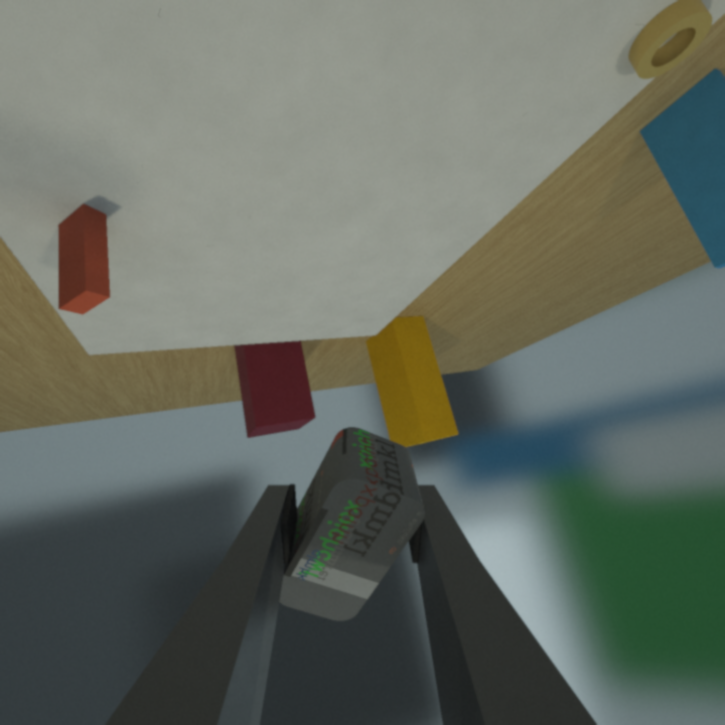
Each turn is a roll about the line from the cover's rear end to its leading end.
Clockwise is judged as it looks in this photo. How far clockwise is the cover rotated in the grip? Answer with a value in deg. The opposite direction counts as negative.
+25
